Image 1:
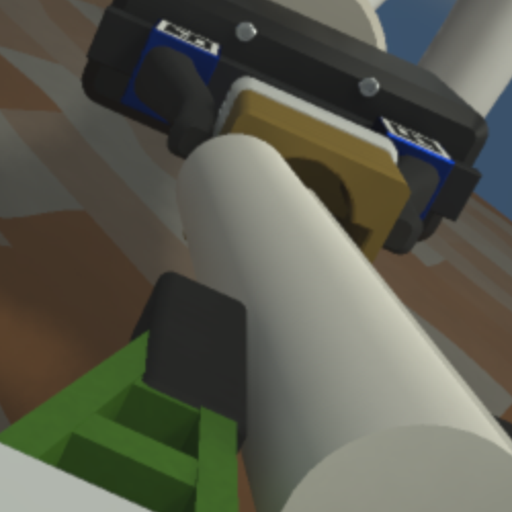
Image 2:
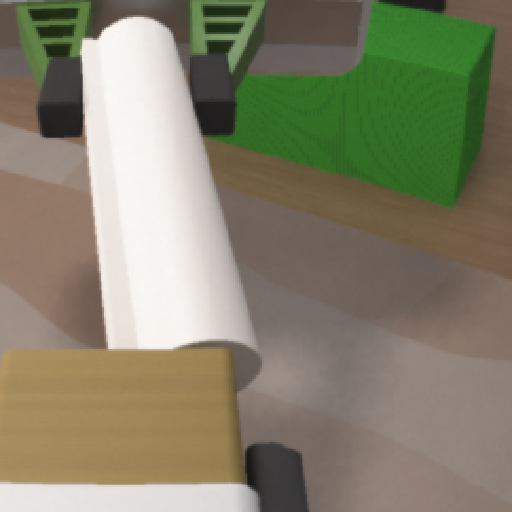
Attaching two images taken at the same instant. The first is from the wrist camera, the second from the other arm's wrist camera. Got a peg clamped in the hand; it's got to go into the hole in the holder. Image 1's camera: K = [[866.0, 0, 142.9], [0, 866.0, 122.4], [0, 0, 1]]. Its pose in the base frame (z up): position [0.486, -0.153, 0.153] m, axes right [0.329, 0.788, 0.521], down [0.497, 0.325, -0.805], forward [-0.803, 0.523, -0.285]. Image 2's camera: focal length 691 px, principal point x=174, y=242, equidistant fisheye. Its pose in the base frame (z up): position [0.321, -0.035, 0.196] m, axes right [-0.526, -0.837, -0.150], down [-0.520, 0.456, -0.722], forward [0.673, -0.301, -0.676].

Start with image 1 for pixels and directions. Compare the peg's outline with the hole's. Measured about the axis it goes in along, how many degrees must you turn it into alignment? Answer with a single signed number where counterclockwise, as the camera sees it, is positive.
-12 degrees
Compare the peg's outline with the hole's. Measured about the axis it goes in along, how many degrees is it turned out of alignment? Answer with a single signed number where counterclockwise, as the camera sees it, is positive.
+12 degrees
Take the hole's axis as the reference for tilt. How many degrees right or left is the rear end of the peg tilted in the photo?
9° right.
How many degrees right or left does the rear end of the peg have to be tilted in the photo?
9° left.
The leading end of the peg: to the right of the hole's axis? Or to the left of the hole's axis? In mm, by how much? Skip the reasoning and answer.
10.1 mm left
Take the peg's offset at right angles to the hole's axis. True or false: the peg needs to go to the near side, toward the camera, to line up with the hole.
False
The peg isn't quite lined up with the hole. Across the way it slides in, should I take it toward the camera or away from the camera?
away
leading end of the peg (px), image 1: x=233, y=190
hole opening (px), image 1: x=294, y=213
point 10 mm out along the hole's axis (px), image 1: x=297, y=234
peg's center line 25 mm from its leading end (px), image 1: x=258, y=241
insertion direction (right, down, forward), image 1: [0.11, -0.24, 0.96]
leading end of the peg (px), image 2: x=198, y=375
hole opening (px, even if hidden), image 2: x=121, y=400
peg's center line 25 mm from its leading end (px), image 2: x=174, y=252
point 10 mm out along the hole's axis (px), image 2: x=123, y=347
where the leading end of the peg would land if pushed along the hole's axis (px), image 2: x=200, y=397
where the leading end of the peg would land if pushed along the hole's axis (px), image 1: x=233, y=183
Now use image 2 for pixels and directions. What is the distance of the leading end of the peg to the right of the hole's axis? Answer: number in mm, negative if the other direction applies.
11.8
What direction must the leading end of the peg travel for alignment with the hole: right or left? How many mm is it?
11.8 mm left
